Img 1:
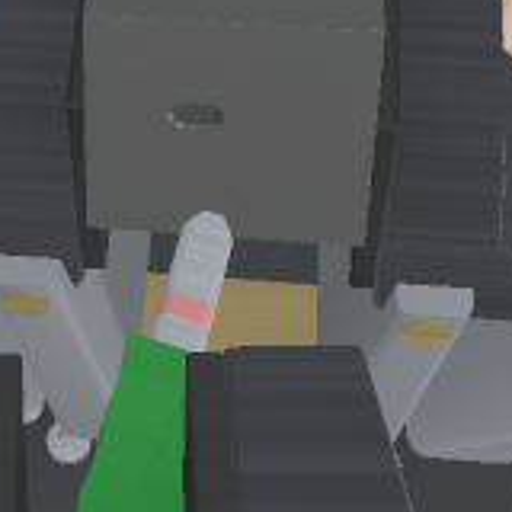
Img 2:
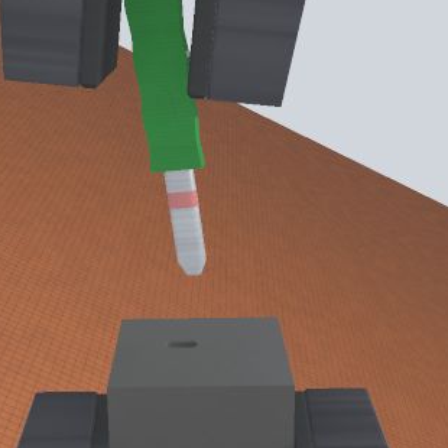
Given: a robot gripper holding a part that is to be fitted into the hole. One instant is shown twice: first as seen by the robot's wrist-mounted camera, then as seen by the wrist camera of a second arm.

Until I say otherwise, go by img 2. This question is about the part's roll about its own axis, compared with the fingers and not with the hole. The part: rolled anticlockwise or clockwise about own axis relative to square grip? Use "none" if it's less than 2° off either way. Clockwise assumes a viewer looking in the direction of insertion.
Clockwise
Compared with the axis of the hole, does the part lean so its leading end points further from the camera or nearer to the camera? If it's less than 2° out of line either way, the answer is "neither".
neither
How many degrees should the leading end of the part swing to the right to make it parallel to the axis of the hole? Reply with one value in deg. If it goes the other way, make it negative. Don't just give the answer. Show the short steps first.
Leading end at x=194, y=274
30 mm back along its center line: x=159, y=45
If it were straight, that would be at x=190, y=42
The difference has a component of 31.0 px to the left
At about 8.14 px/mm, that's 31.0 / 8.14 = 3.8 mm
Its back end leans asin(3.8 / 30) = 7° that way, so its leading end points to the right
Final answer: -7
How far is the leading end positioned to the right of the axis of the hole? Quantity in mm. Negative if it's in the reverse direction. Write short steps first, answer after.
Leading end at x=194, y=274, hole at x=181, y=344
Gap along the axis ≈ 10.4 mm
Pushed straight in, it lands at x=195, y=347
Its miss has a component of 13.8 px to the right
Scale that way ≈ 7.39 px/mm
Offset = 13.8 / 7.39 = 1.9 mm
Final answer: 1.9
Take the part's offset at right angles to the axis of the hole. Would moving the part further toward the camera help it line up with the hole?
No
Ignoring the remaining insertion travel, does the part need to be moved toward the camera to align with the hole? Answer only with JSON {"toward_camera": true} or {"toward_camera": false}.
{"toward_camera": false}
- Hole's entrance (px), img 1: x=196, y=116
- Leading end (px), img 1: x=212, y=217
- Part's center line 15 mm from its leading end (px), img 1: x=171, y=363
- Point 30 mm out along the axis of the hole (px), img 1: x=166, y=405
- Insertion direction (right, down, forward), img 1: [0.12, -0.55, 0.82]
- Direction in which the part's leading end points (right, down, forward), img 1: [0.24, -0.54, 0.80]
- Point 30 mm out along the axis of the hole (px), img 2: x=177, y=125
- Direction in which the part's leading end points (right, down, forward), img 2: [0.14, 0.96, 0.25]
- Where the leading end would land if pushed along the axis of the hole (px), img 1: x=220, y=128
